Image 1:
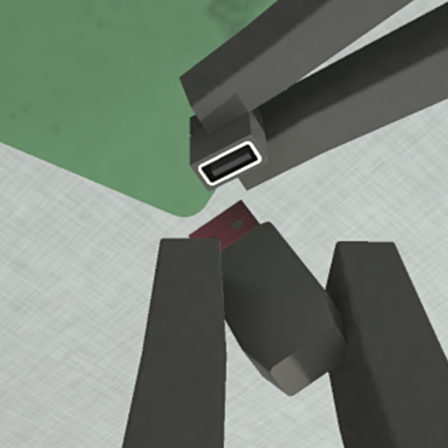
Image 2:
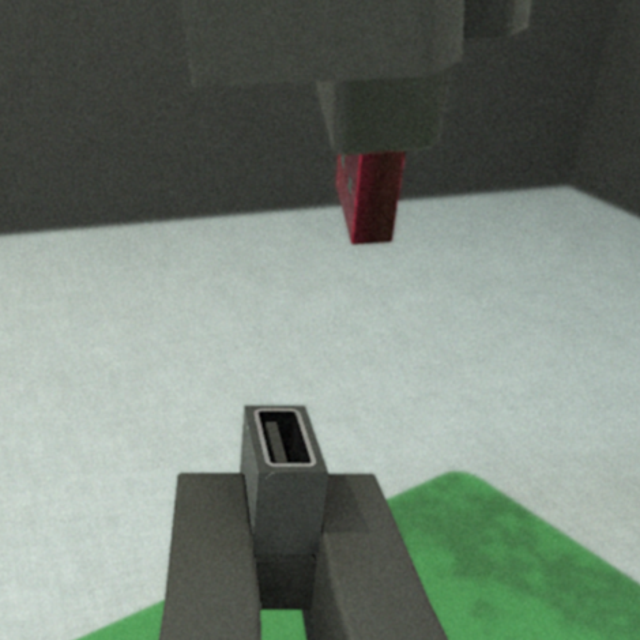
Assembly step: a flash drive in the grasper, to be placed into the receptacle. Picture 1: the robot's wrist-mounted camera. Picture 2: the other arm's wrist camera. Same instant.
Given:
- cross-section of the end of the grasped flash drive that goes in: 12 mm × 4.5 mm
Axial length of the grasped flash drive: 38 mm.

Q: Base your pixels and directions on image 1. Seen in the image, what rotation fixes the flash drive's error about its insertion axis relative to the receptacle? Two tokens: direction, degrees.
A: anticlockwise 2.5

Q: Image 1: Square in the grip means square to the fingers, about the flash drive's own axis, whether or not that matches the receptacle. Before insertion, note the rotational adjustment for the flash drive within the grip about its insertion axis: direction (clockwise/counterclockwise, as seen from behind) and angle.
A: Clockwise, 31.3°

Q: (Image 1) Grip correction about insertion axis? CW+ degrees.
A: +31.3°

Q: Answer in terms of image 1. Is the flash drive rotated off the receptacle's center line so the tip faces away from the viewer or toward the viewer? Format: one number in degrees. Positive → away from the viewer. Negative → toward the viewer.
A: 2.5

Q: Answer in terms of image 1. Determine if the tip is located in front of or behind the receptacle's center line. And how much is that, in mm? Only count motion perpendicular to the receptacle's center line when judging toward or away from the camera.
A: 5.9 mm in front

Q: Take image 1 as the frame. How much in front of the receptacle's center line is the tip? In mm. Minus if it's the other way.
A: 5.9

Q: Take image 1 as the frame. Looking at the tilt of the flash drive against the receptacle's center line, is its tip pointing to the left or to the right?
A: left
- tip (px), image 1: (219, 224)
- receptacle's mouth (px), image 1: (229, 163)
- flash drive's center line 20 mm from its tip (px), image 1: (262, 288)
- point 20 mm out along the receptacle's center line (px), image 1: (234, 216)
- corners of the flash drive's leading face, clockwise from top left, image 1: (187, 234), (240, 198), (251, 214), (198, 250)
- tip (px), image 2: (362, 213)
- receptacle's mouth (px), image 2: (283, 436)
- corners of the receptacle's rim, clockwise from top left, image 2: (257, 411), (295, 411), (312, 464), (270, 464)
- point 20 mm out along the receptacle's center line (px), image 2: (296, 294)
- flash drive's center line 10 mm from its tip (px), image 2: (371, 133)
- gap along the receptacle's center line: 30.0 mm
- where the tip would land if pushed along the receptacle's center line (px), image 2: (333, 436)
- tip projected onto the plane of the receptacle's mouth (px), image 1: (214, 142)
